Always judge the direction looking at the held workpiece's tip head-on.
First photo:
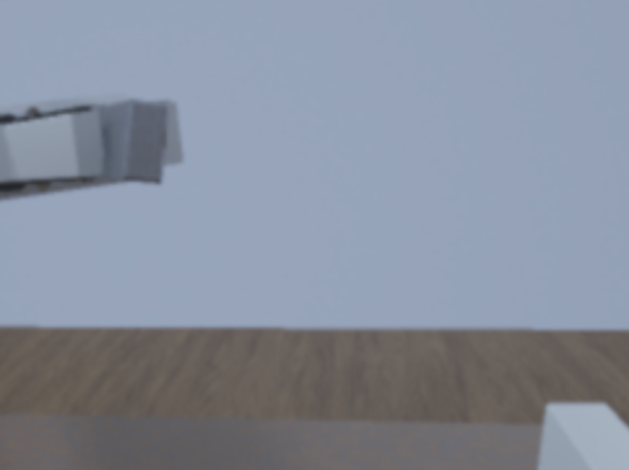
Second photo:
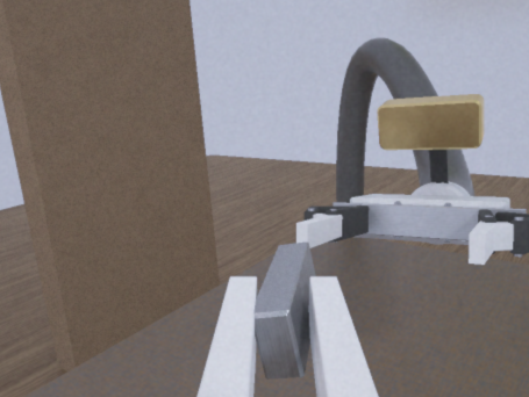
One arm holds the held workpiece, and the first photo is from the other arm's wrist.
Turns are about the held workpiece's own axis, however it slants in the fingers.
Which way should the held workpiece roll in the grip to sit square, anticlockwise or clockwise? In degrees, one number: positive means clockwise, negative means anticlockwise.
-12

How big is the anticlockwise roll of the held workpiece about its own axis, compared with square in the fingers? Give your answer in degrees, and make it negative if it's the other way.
-12

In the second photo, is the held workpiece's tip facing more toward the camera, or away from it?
Away
